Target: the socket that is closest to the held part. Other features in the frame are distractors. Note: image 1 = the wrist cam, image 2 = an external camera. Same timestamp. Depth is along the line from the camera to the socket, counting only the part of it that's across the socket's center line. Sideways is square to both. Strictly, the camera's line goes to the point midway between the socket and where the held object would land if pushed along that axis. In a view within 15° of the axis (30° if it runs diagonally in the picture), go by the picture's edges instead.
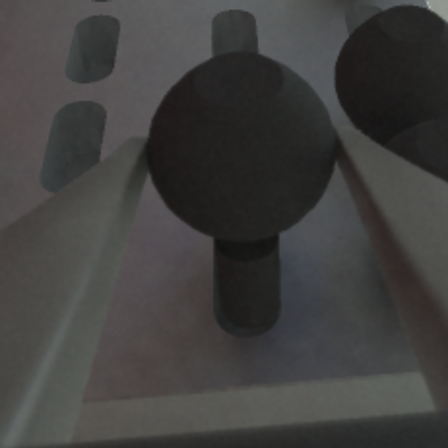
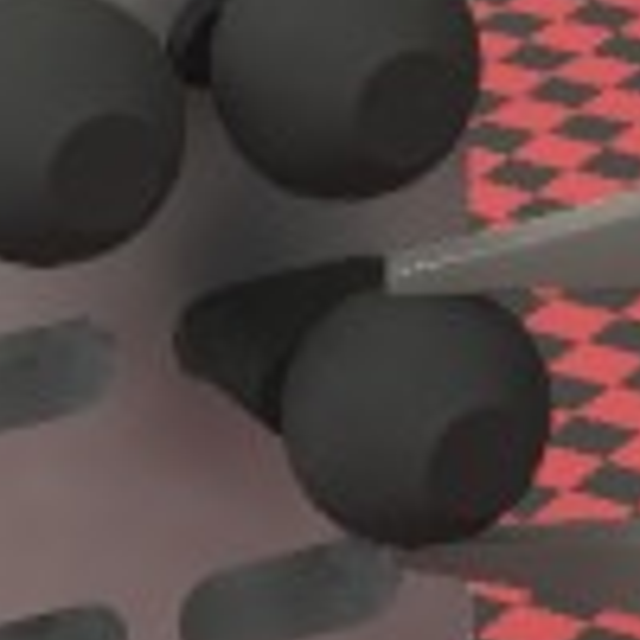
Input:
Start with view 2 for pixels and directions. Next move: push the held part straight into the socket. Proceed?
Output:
Yes. It's lined up and straight, so slide it straight in.
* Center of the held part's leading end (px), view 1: (248, 265)
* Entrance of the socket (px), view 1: (245, 267)
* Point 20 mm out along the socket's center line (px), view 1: (241, 193)
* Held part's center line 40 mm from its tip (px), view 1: (240, 102)
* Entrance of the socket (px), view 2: (289, 317)
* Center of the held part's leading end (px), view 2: (288, 314)
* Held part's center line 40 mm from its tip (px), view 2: (459, 446)
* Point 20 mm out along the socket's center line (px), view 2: (372, 382)
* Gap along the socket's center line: 0.2 mm
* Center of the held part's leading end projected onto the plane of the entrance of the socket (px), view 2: (288, 313)
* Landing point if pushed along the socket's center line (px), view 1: (248, 266)
